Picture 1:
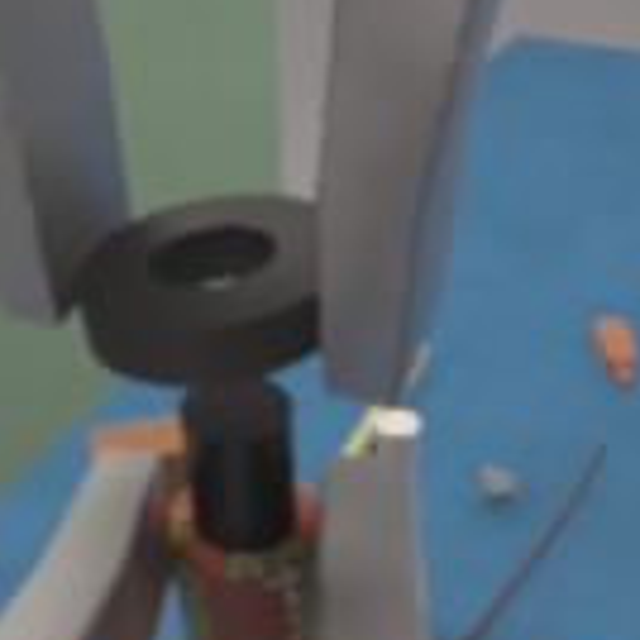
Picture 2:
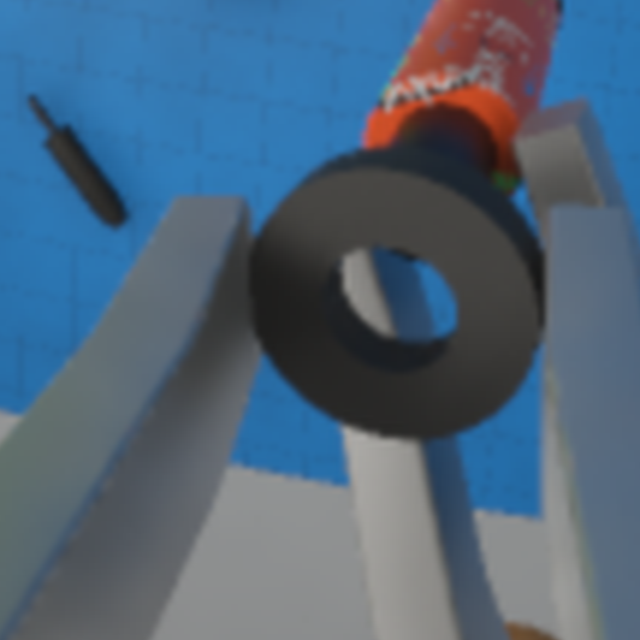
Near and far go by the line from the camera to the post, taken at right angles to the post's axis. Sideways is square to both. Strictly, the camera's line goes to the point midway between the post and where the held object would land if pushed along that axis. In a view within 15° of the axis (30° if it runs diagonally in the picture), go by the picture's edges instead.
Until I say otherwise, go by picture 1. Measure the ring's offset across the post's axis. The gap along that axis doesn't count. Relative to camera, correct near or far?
Far

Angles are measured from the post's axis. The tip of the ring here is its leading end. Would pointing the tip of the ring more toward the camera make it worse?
Yes

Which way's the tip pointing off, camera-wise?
Toward the camera.

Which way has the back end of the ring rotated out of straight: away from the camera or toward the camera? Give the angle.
Away from the camera, 2°

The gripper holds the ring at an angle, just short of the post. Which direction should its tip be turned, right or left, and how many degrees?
Left, 5 degrees

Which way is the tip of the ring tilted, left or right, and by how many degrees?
Right, 5 degrees

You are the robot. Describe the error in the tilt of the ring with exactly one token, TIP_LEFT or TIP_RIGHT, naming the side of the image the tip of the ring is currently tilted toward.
TIP_RIGHT
